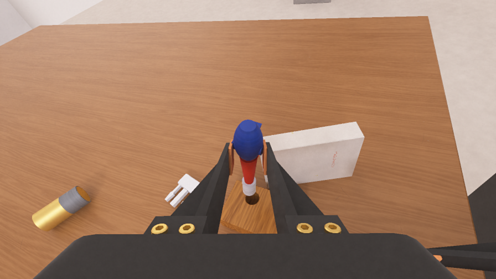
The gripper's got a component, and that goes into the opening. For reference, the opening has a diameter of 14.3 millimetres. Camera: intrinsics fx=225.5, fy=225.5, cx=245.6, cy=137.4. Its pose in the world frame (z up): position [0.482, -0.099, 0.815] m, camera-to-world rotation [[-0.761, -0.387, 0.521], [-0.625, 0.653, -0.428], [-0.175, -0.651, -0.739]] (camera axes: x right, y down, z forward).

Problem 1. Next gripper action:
Tilt the component's rear end 8 degrees to the left and 3 degrees further from the camera, pivoting on its tip. Move the component 4.2 mm nearer to the camera. Then slide it straight in.
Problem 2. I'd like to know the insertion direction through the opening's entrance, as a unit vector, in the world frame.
[0.00, 0.00, -1.00]
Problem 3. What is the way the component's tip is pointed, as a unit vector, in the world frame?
[0.13, 0.09, -0.99]
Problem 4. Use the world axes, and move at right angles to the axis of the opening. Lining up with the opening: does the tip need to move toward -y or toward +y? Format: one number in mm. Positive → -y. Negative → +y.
-2.1
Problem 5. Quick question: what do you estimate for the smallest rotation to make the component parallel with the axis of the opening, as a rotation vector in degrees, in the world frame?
[-5, 8, 0]
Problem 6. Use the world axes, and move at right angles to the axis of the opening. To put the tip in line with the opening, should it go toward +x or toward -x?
-x
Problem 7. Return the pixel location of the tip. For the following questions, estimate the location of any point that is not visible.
(249, 190)
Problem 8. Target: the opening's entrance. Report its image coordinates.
(252, 197)
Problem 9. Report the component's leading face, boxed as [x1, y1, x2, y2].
[243, 184, 255, 195]
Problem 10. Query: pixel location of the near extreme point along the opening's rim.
(254, 204)
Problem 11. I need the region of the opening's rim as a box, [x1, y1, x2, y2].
[245, 191, 259, 204]
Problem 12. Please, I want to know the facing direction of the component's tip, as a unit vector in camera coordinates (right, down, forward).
[0.02, 0.65, 0.76]
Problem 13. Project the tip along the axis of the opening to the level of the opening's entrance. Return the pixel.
(250, 194)
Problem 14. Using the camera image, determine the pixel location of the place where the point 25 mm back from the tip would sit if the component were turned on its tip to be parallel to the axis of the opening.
(244, 177)
